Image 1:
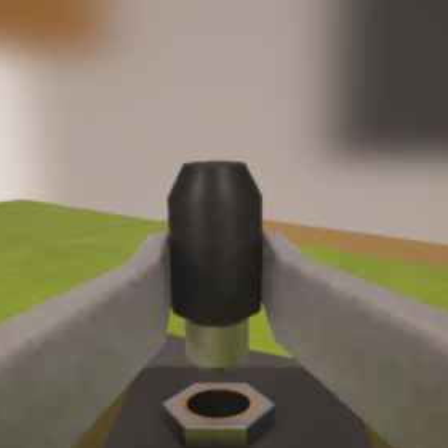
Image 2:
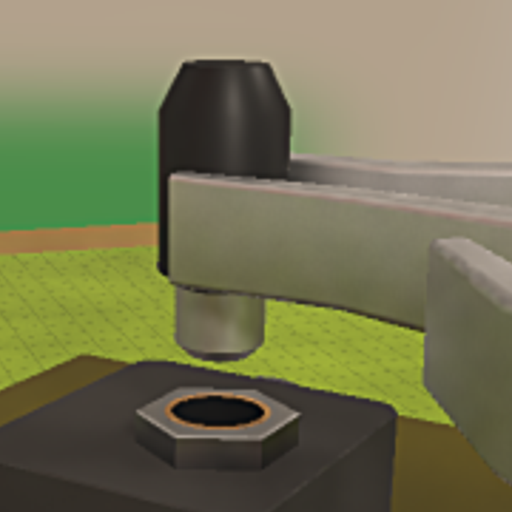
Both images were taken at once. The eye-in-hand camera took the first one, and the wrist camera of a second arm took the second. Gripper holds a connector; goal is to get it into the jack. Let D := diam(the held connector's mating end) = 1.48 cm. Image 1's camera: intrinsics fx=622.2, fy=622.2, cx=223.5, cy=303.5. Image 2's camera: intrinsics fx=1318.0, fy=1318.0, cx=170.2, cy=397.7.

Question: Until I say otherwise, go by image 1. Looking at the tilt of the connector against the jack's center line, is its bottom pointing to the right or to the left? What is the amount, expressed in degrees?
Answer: 0°
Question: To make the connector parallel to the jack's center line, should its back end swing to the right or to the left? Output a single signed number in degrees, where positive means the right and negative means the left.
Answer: 0
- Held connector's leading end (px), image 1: (217,363)
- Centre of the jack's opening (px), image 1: (218,403)
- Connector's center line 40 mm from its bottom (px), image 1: (214,193)
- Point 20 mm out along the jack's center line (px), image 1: (217,324)
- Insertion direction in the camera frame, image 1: [0.01, 0.96, 0.30]
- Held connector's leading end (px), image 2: (219,352)
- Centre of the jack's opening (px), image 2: (217,411)
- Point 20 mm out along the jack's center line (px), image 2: (220,295)
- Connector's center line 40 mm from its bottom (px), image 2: (225,105)
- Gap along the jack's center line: 10 mm
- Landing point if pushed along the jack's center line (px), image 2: (217,411)
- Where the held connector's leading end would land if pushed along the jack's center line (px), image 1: (218,403)
